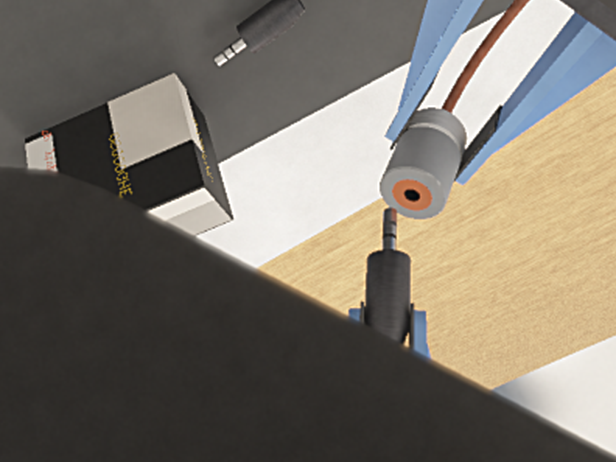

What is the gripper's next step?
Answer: Swing the grasped audio plug's tail end 17.4° to the left and 6.0° nearer to the camera, pivoting on its tip. Move the grasped audio plug 3.6 mm to the right and 4.0 mm nearer to the camera. Then guide it straight in.
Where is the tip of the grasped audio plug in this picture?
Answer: (390, 209)
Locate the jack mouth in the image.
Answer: (412, 195)
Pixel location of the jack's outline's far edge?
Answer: (409, 200)
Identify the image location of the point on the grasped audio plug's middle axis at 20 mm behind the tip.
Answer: (388, 283)
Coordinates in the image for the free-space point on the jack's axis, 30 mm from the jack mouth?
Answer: (374, 292)
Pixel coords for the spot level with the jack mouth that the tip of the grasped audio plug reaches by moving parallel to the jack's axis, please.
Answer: (394, 200)
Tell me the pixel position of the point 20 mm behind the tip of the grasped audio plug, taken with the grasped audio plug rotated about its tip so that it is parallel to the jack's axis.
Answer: (364, 272)
